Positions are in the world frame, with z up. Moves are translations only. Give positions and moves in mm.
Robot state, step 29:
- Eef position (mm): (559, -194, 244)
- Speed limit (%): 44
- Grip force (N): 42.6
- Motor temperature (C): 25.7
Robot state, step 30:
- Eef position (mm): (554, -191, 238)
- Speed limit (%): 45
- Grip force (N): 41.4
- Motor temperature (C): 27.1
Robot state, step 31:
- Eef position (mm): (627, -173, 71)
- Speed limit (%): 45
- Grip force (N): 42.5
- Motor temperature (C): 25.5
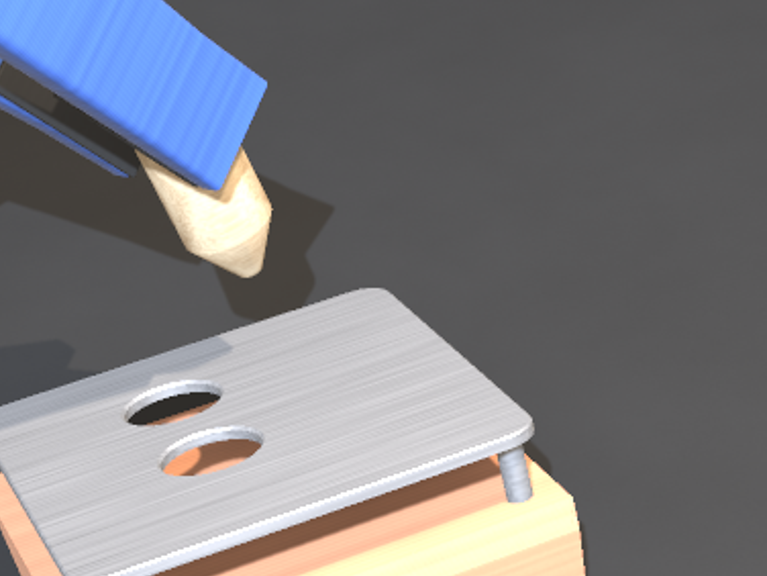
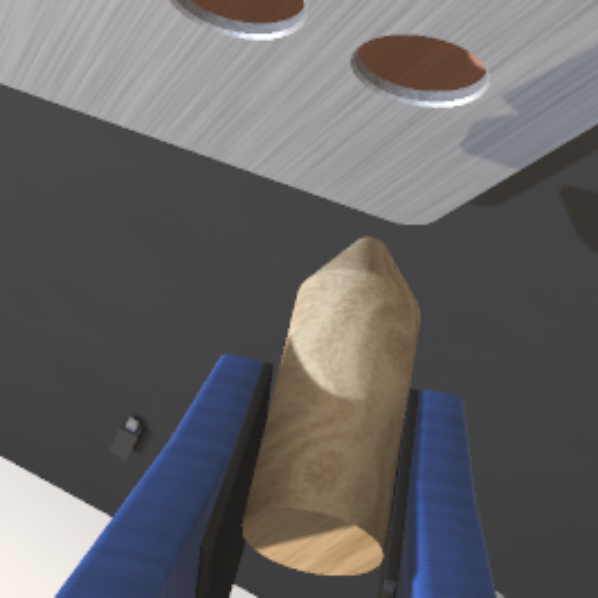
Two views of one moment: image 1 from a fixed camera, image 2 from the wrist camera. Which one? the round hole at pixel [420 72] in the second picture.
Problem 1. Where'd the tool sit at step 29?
(559, -194, 244)
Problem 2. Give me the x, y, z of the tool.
(627, -173, 71)
